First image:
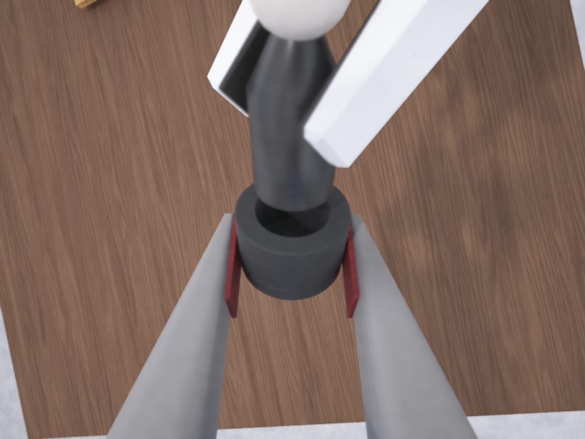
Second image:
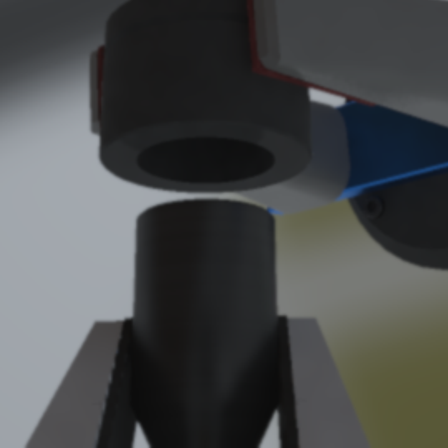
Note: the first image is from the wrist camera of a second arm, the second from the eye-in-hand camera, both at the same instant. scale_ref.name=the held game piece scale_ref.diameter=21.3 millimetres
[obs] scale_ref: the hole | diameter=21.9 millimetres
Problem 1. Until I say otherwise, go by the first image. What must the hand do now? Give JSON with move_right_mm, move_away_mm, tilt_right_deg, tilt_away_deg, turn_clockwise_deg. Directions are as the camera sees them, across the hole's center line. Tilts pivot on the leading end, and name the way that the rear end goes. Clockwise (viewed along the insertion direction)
{"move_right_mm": 0.0, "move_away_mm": 0.0, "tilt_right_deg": 0, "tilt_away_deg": 0, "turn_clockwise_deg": 0}
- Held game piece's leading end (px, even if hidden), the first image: (293, 184)
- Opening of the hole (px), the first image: (292, 208)
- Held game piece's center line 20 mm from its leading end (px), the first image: (295, 118)
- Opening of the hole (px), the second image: (206, 161)
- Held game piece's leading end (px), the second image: (205, 218)
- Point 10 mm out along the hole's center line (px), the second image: (205, 223)
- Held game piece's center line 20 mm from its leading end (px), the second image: (205, 351)
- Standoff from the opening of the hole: 9 mm
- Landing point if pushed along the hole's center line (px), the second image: (206, 161)
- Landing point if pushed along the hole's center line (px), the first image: (292, 208)
